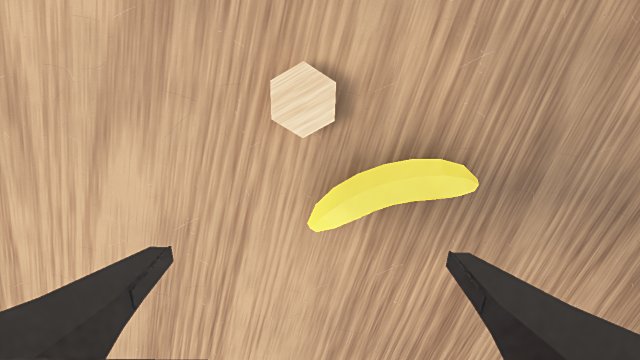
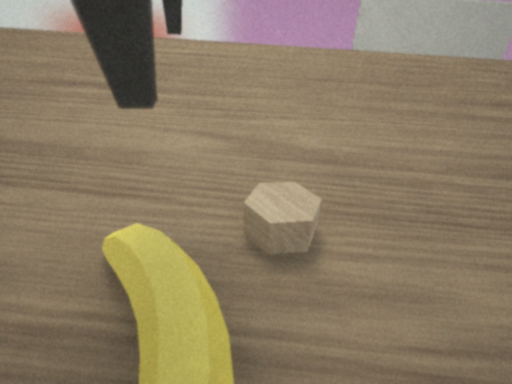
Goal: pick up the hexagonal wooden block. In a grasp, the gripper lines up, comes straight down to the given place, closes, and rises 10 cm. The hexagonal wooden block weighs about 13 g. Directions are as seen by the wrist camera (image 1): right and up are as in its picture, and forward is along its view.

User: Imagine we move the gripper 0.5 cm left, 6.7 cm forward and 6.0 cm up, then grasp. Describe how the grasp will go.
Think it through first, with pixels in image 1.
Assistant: Open fingertips: (220, 127) and (390, 131)
Their height above the table: 0.7 cm
Way in: clear.
The fingers overlap it by 1.2 cm from their tips.
They meet a corner or a slope.
That's too steep for friction to hold.
Answer: It slips out as the fingers close.

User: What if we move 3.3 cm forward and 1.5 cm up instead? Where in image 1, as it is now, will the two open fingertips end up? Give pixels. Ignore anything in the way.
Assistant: (207, 206) and (417, 211)

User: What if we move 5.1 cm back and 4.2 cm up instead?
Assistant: (43, 108) and (556, 123)

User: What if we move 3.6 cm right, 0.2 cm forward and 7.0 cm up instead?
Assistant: (268, 72) and (534, 81)

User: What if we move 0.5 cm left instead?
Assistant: (159, 253) and (433, 258)

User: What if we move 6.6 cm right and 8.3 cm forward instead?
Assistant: (334, 221) and (489, 224)

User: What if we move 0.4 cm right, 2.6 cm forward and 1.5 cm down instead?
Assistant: (210, 271) and (431, 274)

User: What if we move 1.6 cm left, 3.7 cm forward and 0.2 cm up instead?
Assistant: (179, 230) and (384, 234)

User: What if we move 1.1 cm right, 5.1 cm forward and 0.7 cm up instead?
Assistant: (240, 216) and (426, 220)
